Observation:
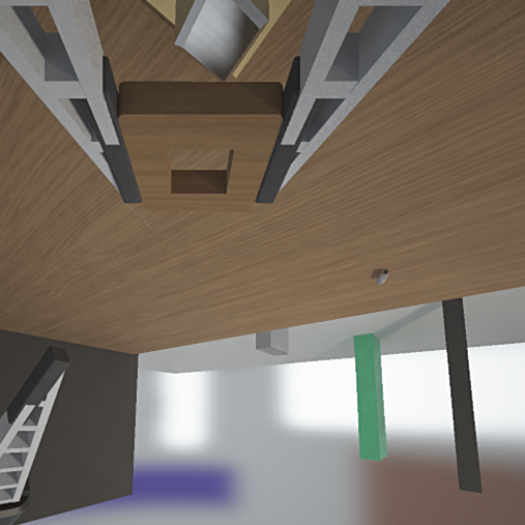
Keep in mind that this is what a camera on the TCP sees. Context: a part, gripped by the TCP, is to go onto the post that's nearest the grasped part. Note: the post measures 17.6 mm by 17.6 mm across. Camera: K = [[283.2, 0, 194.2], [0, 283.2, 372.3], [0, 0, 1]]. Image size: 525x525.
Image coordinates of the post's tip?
(220, 38)

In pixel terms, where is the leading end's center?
(199, 147)

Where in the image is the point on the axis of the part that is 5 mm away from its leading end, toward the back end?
(199, 164)

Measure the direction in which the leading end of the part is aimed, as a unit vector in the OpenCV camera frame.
[0.00, -1.00, 0.00]

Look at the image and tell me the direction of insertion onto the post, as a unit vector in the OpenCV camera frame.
[0.02, -0.99, 0.12]

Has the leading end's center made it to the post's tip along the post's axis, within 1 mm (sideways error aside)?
No

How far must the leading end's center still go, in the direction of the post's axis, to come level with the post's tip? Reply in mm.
20.3 mm

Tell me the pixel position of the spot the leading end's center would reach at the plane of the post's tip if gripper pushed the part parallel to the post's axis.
(200, 87)

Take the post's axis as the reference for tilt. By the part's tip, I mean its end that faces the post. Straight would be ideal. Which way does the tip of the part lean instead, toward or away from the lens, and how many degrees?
Toward the lens, 7°

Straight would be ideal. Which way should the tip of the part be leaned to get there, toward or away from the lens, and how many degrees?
Away from the lens, 7°

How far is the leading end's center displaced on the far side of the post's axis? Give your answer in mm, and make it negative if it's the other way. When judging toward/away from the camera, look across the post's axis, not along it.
+11.3

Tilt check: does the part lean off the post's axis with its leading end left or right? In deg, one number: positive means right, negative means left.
-1

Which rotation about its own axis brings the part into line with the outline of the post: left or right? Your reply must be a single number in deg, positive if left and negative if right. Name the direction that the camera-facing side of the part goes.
-34

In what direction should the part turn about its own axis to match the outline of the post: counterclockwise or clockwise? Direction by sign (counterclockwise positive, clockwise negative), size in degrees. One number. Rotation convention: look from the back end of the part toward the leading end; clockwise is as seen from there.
-34
